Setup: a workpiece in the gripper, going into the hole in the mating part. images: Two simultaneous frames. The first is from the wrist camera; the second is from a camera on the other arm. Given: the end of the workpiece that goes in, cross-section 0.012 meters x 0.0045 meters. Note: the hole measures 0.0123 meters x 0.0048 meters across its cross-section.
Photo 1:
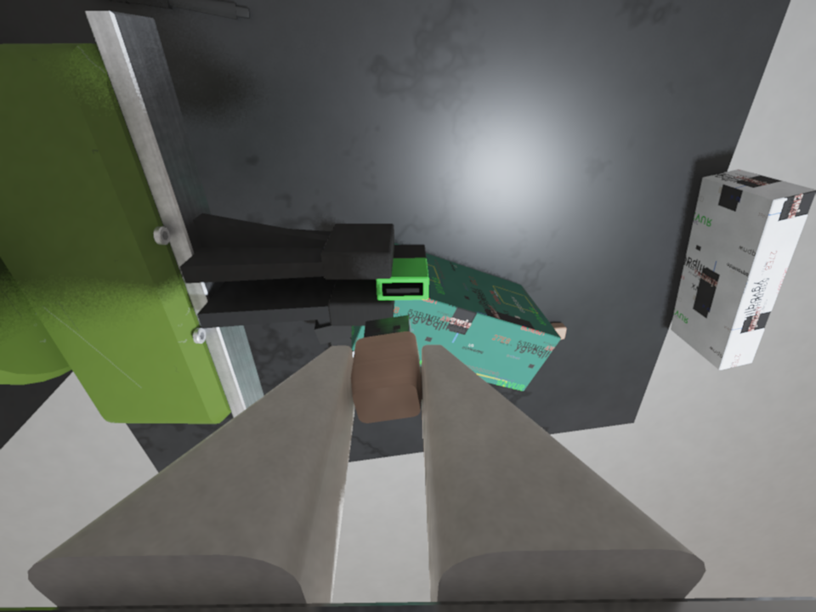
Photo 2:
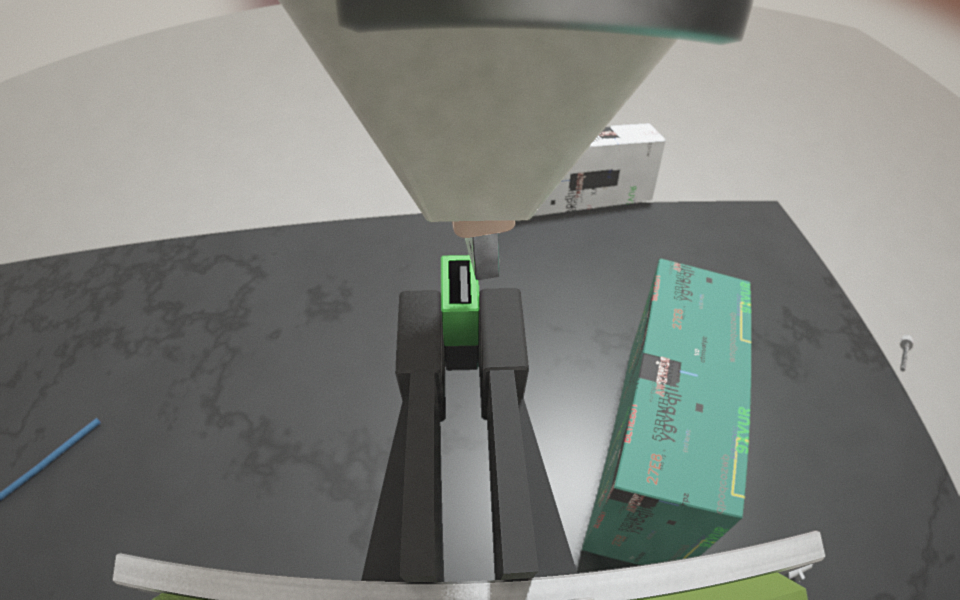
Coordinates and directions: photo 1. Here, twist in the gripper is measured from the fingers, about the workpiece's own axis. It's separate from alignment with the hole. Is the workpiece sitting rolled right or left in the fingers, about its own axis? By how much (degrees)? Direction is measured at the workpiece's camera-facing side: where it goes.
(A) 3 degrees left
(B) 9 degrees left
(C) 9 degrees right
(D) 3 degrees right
B
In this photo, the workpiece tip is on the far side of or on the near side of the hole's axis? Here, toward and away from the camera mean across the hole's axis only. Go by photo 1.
Far side
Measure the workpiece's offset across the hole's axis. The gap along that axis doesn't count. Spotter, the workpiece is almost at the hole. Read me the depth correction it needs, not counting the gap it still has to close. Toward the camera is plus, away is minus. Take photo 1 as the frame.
+4 mm
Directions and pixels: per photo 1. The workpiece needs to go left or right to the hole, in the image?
Right
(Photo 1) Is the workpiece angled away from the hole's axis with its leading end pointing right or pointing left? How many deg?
Left, 1 degree
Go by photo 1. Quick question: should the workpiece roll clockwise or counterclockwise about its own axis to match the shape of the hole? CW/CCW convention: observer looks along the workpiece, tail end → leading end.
Clockwise
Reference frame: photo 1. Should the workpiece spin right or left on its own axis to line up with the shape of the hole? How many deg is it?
Right, 8 degrees
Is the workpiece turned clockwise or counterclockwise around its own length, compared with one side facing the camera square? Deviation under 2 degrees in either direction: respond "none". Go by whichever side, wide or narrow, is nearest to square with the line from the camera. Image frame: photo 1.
Counterclockwise
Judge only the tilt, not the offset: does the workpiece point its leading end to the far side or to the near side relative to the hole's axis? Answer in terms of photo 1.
Far side
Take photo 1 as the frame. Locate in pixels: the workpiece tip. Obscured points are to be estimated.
[388, 324]
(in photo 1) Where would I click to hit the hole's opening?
[402, 289]
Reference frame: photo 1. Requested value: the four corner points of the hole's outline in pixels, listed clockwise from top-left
[381, 282], [423, 282], [423, 296], [382, 296]
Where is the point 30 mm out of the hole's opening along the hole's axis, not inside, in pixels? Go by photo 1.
[402, 355]
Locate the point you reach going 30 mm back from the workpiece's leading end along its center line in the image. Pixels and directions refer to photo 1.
[386, 402]
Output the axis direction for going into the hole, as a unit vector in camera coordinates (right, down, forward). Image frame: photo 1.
[-0.01, -0.54, 0.84]
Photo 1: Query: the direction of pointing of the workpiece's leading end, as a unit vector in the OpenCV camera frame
[-0.03, -0.49, 0.87]
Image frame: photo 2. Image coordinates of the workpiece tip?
[481, 256]
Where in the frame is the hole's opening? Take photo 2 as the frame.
[459, 281]
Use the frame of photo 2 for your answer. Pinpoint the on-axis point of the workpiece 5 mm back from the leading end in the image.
[480, 237]
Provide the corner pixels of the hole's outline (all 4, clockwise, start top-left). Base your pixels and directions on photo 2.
[448, 259], [470, 259], [472, 304], [448, 304]
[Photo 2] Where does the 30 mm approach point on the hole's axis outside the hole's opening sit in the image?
[457, 167]
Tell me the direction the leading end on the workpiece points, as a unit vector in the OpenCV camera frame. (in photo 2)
[0.04, 0.63, 0.77]
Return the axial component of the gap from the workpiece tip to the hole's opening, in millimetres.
12 mm
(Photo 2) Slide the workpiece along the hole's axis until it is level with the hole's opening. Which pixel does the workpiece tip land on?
[480, 295]
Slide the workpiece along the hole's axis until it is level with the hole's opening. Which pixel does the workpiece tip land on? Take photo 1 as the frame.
[389, 301]
